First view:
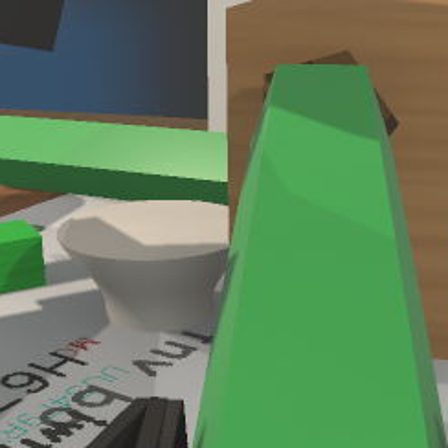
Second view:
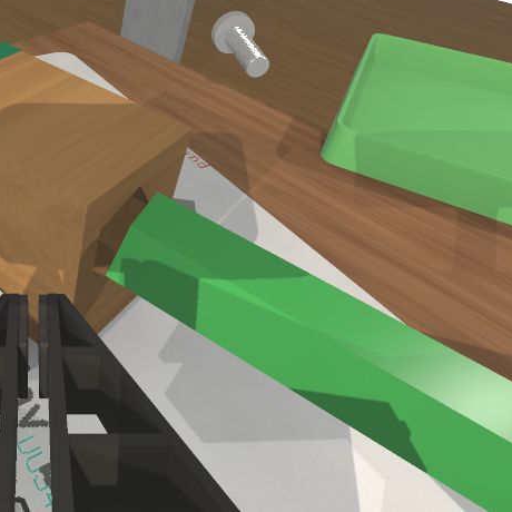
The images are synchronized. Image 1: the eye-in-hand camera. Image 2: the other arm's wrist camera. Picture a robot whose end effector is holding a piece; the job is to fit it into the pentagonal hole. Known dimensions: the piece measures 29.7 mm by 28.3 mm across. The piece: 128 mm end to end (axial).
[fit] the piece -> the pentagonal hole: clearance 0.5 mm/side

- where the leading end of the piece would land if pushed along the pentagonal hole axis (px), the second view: (122, 230)
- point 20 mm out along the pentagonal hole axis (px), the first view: (307, 140)
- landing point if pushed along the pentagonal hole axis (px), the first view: (323, 119)
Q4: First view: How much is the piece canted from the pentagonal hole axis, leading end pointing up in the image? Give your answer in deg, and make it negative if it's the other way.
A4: +7
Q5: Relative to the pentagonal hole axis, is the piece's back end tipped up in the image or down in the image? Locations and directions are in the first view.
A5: down
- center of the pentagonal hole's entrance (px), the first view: (323, 120)
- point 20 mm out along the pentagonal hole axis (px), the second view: (177, 265)
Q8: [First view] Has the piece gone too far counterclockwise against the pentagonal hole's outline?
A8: No
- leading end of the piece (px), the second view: (132, 236)
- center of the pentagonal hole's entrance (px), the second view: (122, 231)
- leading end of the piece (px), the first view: (321, 122)
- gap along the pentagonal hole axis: 3.7 mm
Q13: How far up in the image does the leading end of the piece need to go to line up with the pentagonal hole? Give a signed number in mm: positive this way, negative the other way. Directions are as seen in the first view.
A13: -0.3
